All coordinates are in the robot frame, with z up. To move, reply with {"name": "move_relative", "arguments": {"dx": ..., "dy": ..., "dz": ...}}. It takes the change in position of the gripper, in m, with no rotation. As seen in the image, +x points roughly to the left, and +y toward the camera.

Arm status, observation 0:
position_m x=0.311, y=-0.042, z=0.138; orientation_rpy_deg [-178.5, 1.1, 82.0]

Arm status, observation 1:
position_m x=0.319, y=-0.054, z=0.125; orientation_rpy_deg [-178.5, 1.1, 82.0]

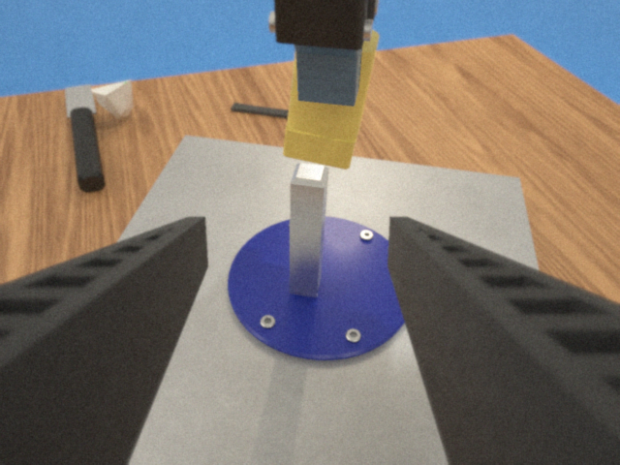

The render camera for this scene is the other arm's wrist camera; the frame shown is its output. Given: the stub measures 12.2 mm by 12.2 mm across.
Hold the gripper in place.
{"name": "move_relative", "arguments": {"dx": 0.000, "dy": 0.000, "dz": 0.000}}

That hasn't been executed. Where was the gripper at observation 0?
x=0.311, y=-0.042, z=0.138
